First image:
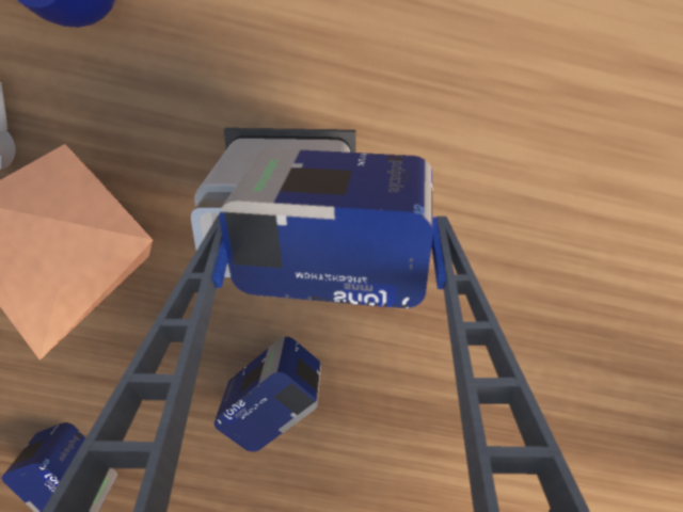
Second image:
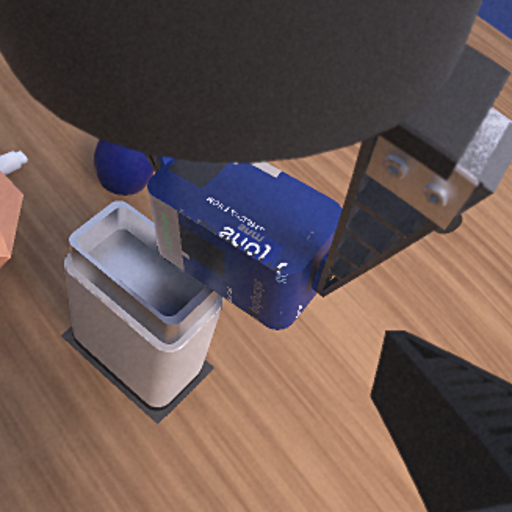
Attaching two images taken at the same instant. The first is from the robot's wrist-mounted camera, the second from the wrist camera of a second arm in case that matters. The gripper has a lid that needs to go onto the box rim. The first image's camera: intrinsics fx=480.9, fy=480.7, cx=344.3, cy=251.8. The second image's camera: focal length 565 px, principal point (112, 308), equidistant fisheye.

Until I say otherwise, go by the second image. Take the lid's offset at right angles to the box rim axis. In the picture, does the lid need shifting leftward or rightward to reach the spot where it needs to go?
It needs shifting leftward.
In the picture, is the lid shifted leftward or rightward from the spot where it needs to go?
It's shifted rightward.
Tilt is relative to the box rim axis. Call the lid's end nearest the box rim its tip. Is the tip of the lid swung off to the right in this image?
Yes.
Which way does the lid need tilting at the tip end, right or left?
Left
